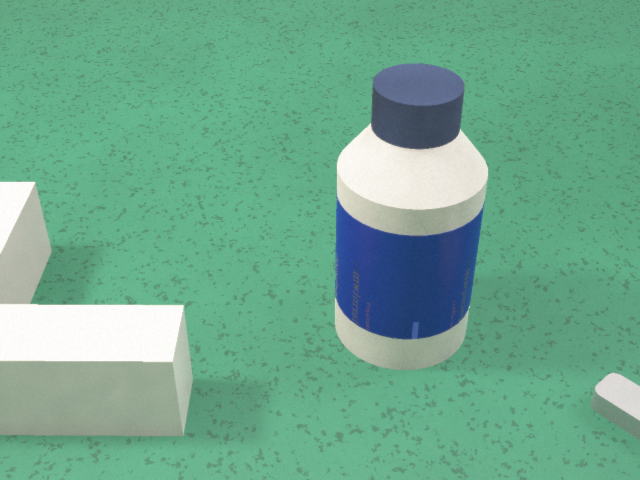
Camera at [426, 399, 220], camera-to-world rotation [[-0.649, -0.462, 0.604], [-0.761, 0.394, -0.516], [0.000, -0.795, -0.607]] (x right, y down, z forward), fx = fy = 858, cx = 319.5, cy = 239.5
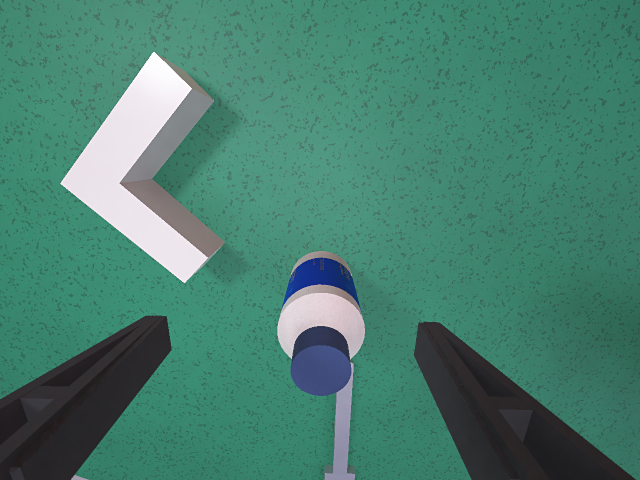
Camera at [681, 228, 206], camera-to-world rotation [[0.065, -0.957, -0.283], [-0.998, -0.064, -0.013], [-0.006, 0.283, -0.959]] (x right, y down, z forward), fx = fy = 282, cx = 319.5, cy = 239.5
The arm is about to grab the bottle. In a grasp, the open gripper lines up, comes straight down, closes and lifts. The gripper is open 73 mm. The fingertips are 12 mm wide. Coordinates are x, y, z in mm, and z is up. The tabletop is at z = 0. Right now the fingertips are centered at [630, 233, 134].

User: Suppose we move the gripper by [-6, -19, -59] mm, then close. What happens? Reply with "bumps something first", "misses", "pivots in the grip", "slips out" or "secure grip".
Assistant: misses

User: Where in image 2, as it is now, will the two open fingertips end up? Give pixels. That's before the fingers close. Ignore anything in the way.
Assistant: [269, 276] and [414, 279]
